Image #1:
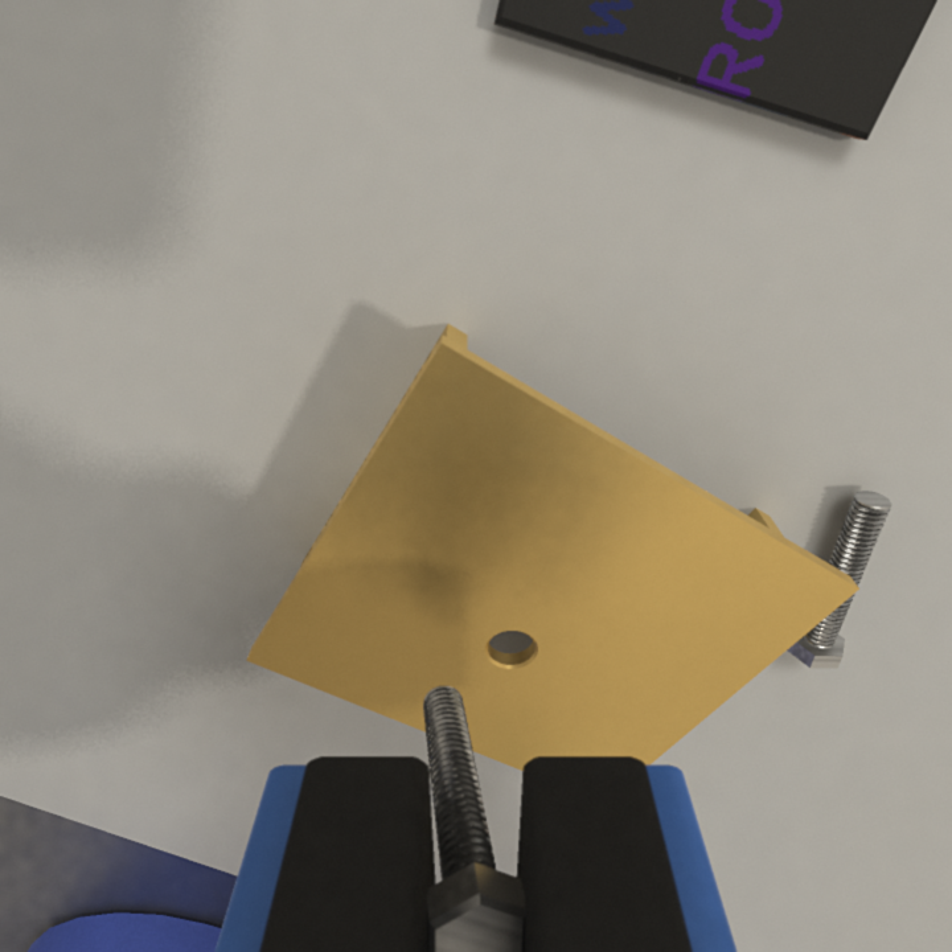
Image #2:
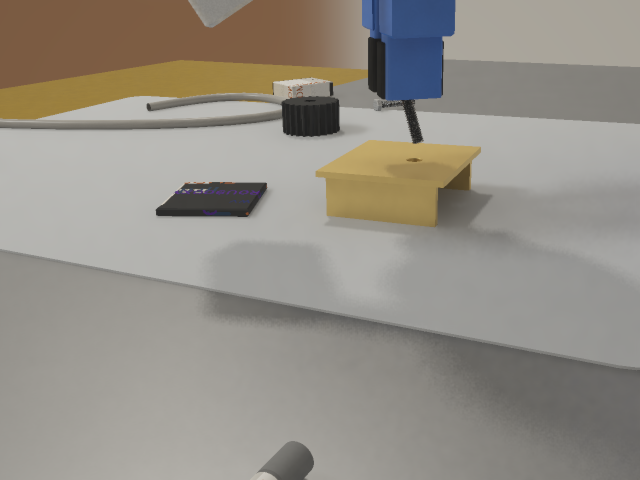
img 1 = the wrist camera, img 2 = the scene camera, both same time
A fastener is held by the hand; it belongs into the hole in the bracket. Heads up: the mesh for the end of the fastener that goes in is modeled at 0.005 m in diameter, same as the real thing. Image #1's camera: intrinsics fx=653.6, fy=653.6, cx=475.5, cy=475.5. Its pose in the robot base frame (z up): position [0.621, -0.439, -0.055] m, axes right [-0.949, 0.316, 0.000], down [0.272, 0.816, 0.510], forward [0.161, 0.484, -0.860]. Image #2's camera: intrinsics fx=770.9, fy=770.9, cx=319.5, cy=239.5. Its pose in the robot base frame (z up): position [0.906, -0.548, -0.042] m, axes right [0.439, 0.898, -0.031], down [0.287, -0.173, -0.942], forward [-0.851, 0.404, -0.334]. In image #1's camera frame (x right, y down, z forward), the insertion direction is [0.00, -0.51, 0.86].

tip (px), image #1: (442, 701)
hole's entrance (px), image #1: (511, 650)
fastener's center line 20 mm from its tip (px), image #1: (462, 831)
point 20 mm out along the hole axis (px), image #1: (520, 785)
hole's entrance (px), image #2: (414, 159)
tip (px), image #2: (418, 142)
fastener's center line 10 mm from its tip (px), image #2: (411, 118)
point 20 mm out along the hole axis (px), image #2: (415, 112)
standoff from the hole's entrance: 9 mm
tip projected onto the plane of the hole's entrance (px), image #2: (418, 164)
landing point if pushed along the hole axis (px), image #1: (445, 645)

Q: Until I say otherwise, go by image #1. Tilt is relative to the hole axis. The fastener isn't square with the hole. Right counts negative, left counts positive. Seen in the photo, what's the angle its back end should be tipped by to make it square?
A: 8°

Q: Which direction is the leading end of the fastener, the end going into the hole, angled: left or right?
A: left

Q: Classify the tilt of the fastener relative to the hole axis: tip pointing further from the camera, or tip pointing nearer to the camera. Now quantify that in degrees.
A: further, 14°

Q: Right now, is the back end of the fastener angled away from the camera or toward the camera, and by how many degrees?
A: Toward the camera, 14 degrees

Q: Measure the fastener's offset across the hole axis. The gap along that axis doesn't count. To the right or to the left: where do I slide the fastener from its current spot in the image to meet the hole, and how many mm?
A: To the right, 9 mm

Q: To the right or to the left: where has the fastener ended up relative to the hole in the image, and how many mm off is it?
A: To the left, 9 mm
